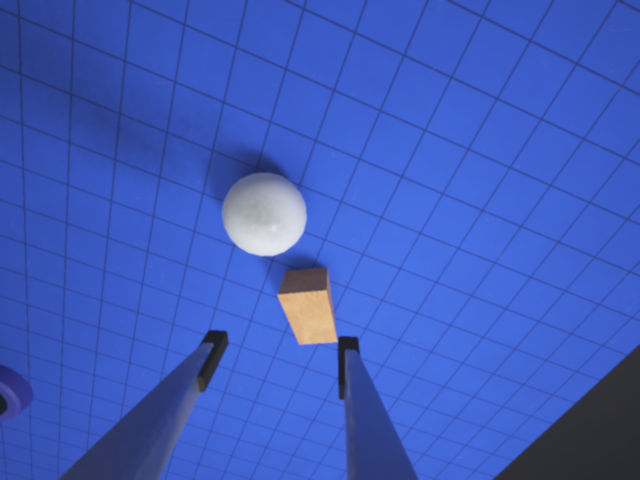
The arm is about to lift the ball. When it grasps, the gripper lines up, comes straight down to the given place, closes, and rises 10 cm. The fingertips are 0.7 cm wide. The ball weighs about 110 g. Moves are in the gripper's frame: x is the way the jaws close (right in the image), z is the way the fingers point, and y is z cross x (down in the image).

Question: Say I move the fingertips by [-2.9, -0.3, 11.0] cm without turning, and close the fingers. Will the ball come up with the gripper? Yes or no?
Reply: No

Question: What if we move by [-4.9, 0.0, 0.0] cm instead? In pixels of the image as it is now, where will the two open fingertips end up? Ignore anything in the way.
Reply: [139, 333] and [246, 338]

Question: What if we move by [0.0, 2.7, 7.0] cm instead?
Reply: [262, 303] and [335, 306]

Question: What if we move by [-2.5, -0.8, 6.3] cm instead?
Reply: [224, 268] and [302, 271]

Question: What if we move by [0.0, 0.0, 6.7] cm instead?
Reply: [259, 276] and [336, 279]
